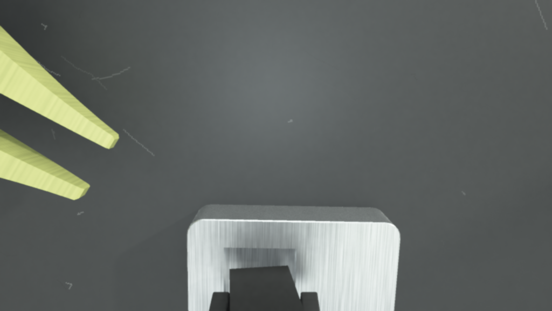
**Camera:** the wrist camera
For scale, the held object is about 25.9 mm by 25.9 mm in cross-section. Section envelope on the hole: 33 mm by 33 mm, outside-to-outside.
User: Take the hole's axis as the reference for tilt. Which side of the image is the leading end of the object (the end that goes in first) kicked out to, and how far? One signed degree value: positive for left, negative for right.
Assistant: 6°

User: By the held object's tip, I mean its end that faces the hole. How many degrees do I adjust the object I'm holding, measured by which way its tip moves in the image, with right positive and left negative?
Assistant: 6°

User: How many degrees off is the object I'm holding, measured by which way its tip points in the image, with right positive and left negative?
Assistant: -6°

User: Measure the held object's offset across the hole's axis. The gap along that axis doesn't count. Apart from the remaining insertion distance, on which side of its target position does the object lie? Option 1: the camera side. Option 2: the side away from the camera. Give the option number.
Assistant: 2

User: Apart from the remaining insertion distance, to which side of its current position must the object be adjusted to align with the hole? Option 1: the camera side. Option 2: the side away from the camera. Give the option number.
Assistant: 1
